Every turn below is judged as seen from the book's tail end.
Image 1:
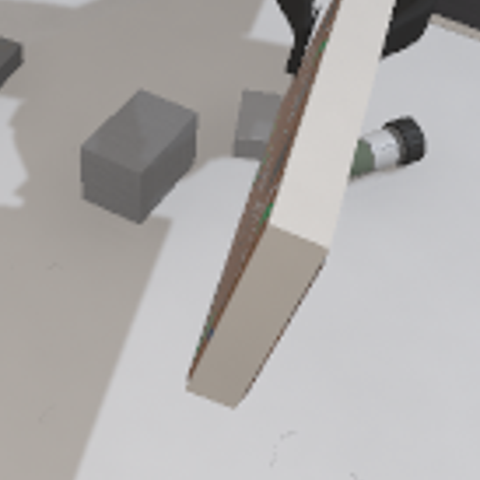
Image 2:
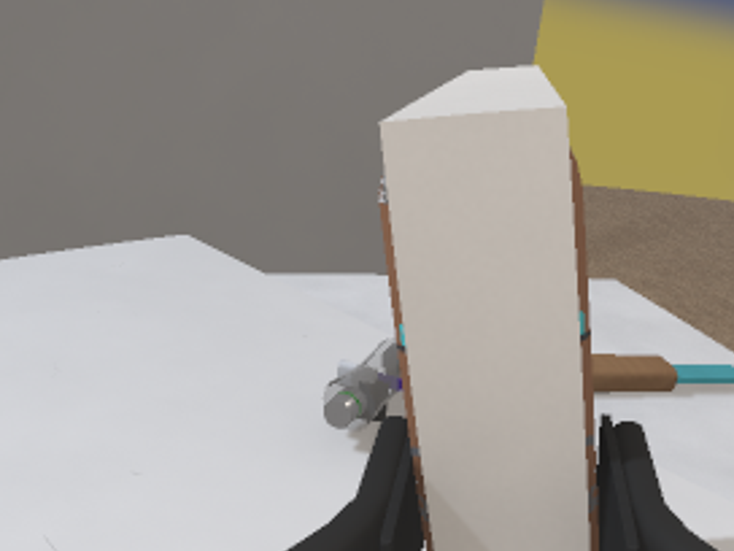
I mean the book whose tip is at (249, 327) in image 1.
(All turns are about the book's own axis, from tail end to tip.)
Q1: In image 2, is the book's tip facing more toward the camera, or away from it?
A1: Away

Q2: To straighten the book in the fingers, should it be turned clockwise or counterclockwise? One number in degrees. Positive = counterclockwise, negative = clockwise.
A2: -6
